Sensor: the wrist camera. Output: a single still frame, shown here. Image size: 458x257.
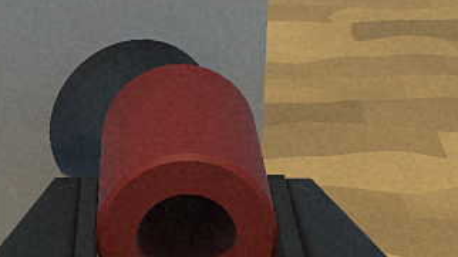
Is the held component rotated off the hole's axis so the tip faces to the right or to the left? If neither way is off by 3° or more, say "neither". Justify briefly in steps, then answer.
Tip at (179, 137)
20 mm back along its center line: (184, 208)
If it were straight, that would be at (249, 205)
The difference has a component of 61.2 px to the left
At about 9.35 px/mm, that's 61.2 / 9.35 = 6.5 mm
Its rear end leans asin(6.5 / 20) = 19° that way, so its tip points to the right
So: Right
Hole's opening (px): (133, 123)
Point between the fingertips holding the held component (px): (182, 199)
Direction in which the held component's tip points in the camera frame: [0.01, -0.40, 0.92]
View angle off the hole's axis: 28°
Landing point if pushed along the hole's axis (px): (162, 121)
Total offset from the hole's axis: 3.5 mm
